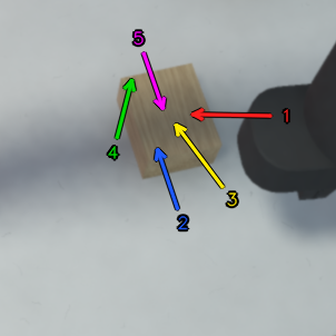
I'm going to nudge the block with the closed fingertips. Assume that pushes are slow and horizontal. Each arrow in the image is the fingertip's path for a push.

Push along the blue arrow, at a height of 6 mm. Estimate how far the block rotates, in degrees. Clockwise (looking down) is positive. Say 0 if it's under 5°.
10

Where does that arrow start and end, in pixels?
From (177, 208) to (157, 149)
